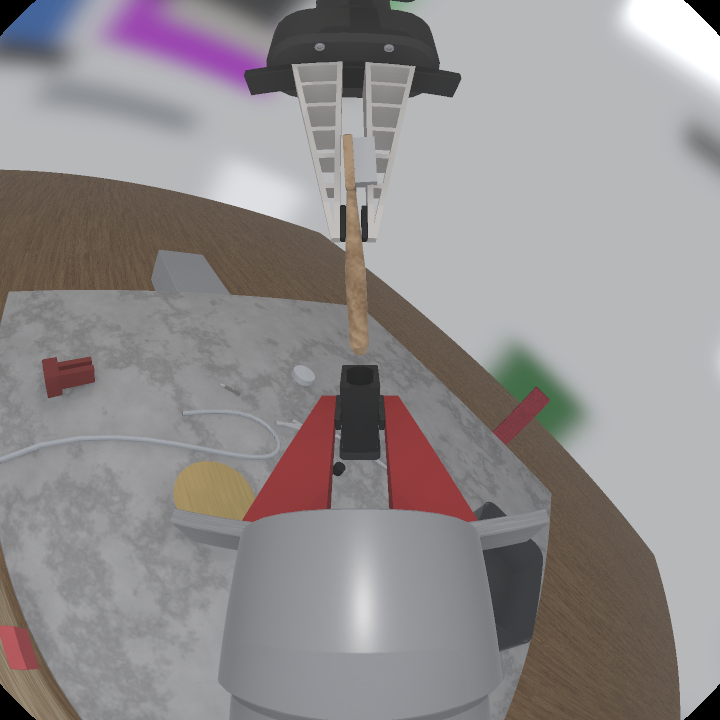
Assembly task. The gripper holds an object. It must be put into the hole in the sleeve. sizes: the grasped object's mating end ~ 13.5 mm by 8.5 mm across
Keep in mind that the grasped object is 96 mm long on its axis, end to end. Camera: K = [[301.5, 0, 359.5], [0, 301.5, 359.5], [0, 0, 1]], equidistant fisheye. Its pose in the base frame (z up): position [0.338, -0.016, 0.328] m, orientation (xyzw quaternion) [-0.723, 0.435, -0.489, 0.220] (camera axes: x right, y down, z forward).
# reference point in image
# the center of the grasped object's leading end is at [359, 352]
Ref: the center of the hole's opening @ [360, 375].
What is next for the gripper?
Tilt the object's back end 3 degrees right and 6 degrees towards the camera, pivoting on its leading end. Turn it 2 degrees counterclockwise, as seen from its back end. Shift the object 3 mm towards the camera. Then guide it straight in.
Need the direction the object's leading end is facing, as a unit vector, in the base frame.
[-0.10, -0.57, -0.81]
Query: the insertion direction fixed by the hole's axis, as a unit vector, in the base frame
[0.00, -0.52, -0.85]
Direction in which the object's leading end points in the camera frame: [0.05, 0.95, 0.32]
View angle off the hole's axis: 62 degrees
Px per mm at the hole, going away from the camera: 1.0
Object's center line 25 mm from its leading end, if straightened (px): [359, 297]
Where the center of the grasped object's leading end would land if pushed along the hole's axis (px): [359, 372]
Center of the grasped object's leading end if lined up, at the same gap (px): [360, 354]
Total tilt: 7 degrees
